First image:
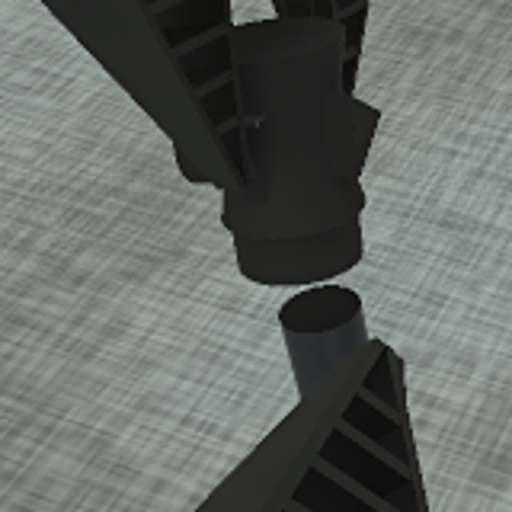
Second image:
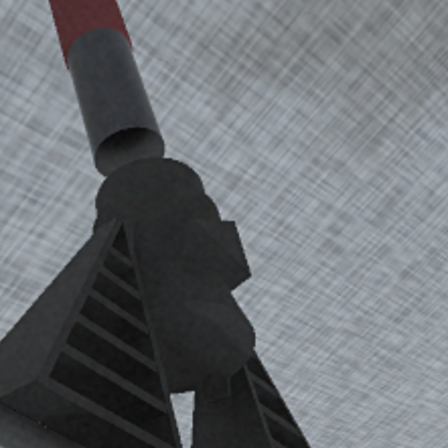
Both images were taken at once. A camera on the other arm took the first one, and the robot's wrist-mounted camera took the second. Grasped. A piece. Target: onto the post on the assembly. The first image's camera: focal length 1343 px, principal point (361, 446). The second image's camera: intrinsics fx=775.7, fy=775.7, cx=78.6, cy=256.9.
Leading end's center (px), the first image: (301, 259)
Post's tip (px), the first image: (319, 308)
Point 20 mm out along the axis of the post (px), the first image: (297, 214)
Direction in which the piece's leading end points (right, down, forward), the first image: [0.11, 0.84, 0.53]
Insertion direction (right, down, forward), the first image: [0.18, 0.76, 0.62]
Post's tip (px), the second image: (129, 155)
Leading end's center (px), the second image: (149, 199)
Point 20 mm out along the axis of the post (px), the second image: (151, 224)
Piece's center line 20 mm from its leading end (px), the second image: (164, 270)
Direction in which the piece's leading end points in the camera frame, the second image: [-0.07, -0.71, 0.70]
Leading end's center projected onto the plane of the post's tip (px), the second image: (136, 158)
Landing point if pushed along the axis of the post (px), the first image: (314, 315)

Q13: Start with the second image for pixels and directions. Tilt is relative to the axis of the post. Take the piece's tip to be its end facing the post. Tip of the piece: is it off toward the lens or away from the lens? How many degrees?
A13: Away from the lens, 7°

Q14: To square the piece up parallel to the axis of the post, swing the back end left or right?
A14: Right

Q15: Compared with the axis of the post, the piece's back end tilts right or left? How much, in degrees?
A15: 4° left

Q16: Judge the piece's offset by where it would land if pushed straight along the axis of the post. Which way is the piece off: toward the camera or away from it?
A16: Away from the camera, 1.8 mm.

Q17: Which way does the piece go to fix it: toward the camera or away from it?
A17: Toward the camera, 1.8 mm.

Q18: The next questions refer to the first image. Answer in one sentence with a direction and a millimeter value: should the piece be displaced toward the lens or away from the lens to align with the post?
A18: It should be displaced 1.8 mm away from the lens.

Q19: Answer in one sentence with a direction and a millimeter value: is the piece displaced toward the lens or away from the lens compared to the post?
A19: It is displaced 1.8 mm toward the lens.
